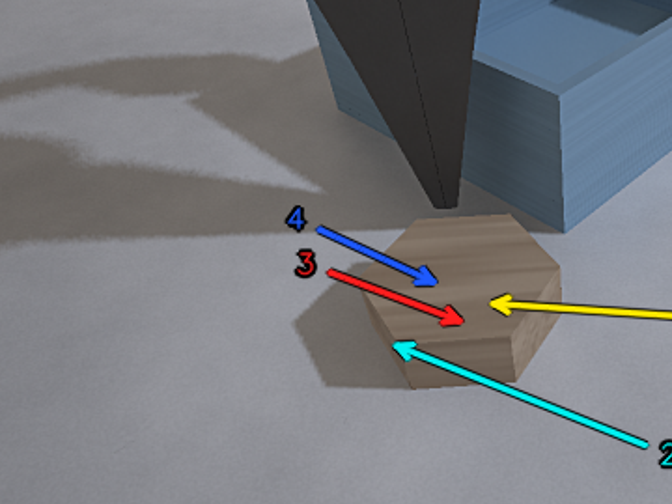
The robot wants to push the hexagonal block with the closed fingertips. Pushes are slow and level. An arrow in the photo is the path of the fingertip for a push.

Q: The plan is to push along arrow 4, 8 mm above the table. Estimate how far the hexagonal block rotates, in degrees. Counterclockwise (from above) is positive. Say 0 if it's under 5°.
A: 0
